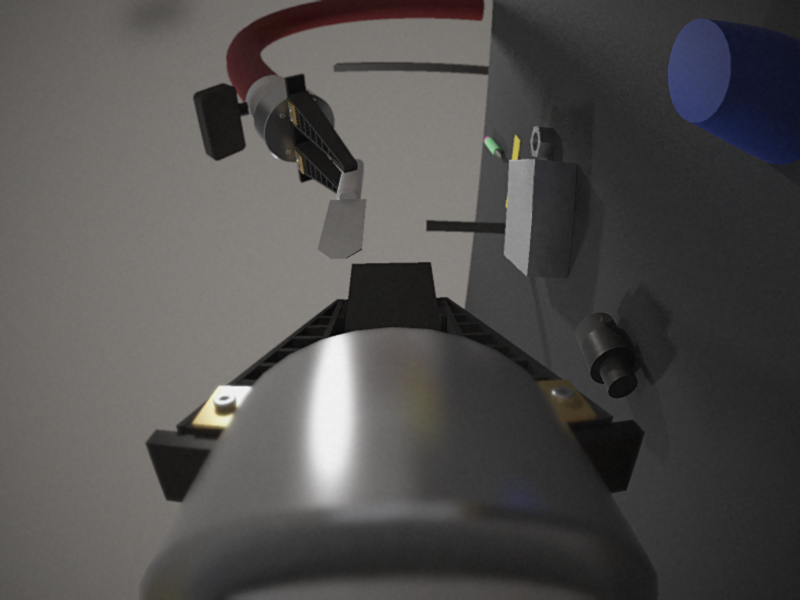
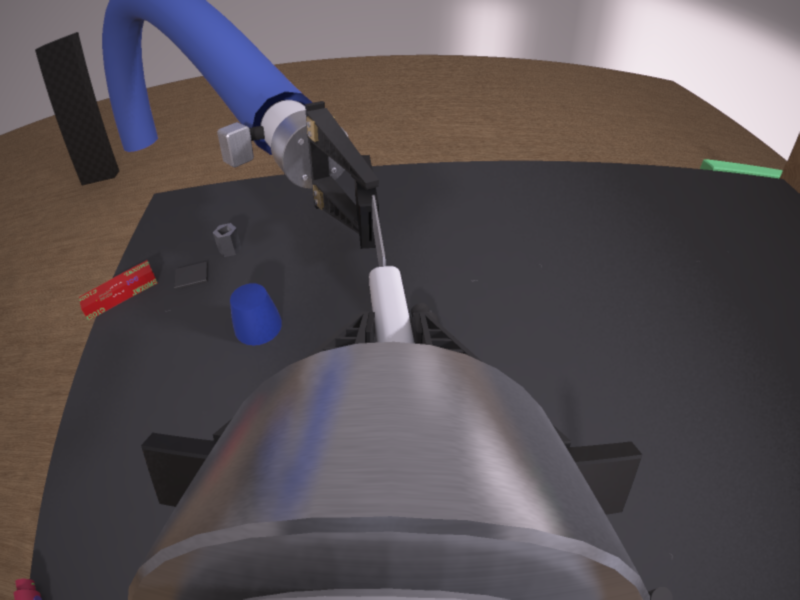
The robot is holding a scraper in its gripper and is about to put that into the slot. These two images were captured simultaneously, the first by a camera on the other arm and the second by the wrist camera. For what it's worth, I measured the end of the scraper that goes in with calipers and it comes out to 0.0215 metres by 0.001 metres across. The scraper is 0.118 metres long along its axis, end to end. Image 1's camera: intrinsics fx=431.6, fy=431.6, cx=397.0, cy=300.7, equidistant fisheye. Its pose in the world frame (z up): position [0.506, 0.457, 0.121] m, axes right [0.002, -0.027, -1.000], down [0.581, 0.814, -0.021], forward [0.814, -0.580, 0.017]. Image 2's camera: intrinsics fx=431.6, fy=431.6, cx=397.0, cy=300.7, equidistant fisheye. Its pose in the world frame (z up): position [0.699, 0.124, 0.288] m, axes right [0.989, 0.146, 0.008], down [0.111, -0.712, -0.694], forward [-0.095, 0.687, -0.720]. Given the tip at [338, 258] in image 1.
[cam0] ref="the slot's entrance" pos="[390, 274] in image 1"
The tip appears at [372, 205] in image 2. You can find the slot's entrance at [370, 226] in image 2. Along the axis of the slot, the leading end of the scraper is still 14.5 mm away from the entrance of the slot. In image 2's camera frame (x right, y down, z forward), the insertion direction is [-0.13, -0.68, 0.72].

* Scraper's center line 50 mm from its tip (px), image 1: [346, 210]
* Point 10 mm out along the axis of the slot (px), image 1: [390, 261]
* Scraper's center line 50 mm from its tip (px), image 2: [381, 258]
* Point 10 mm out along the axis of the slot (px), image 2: [371, 235]
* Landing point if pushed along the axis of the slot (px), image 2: [370, 193]
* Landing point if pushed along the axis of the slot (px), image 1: [335, 276]

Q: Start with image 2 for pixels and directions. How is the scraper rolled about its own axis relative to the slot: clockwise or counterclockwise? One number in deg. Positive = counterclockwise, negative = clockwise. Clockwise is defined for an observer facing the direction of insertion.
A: 0.0

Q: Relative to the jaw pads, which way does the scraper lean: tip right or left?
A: Left

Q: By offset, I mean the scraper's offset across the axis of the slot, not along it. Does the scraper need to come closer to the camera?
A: No.

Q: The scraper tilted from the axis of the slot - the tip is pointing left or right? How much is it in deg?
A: 0.0 degrees

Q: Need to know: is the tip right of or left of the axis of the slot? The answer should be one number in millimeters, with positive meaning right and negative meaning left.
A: 3.3

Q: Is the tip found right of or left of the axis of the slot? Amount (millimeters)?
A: Right, 3.3 mm

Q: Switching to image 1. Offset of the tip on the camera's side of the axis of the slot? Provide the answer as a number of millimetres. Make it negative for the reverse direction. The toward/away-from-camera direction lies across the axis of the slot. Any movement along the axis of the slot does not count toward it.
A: -3.6

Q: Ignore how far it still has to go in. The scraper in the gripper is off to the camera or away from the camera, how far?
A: Away from the camera, 3.6 mm.
